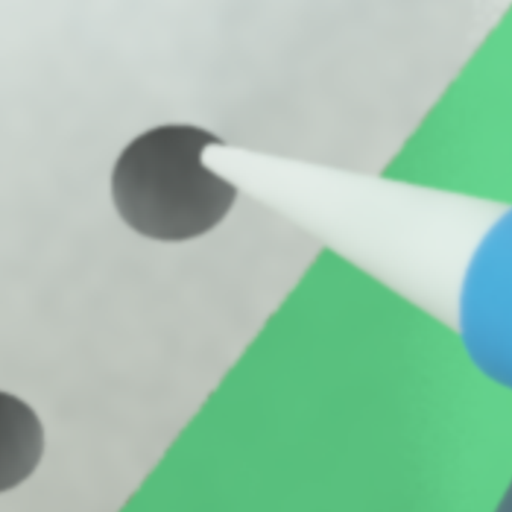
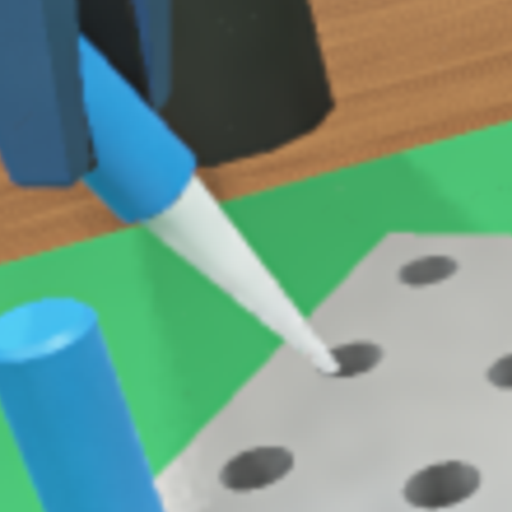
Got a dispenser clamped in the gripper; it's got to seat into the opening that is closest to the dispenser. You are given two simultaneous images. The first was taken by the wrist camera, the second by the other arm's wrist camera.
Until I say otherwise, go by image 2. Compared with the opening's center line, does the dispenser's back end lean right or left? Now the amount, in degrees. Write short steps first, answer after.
Tip at [332, 369]
50 mm back along its center line: [107, 136]
If it were straight, that would be at [245, 51]
The difference has a component of 153.4 px left
At about 7.8 px/mm, that's 153.4 / 7.8 = 19.7 mm
Its back end leans asin(19.7 / 50) = 23° that way, so its tip points right
Final answer: 23° left
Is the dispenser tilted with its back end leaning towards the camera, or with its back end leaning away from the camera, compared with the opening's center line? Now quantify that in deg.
9° towards
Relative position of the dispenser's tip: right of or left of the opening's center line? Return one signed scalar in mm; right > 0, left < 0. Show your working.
Tip at [332, 369], opening at [350, 359]
Gap along the axis ≈ 0.6 mm
Pushed straight in, it lands at [333, 372]
Its miss has a component of 19.8 px left
Scale that way ≈ 6.71 px/mm
Offset = 19.8 / 6.71 = 3.0 mm
Final answer: -3.0
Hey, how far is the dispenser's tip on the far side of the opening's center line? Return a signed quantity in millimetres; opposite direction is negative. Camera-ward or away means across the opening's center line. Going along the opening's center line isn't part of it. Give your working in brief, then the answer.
Image 2: tip at [332, 369], opening at [350, 359]
Image 1: tip at [212, 156], opening at [174, 183]
Let g be the gap along the axis, d the offset away from image 2's camera, and s the offset to the right in image 2
s ≈ -3.0 mm
In image 2 it looks -0.7 mm out along the axis: 0.88 g + 0.48 d = -0.7
In image 1 it looks -1.3 mm out along the axis: 0.43 g + 0.88 d - 0.23 s = -1.3
Solving: g = 0.6 mm, d = -2.6 mm
Final answer: -2.6
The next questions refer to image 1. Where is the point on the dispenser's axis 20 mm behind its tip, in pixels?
[355, 215]
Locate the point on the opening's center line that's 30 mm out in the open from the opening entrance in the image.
[226, 366]
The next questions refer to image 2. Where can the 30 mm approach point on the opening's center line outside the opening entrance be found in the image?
[302, 179]
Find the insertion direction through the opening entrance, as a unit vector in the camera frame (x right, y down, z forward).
[0.15, 0.85, 0.50]
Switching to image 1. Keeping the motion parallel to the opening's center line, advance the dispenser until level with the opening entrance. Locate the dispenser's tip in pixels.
[211, 153]
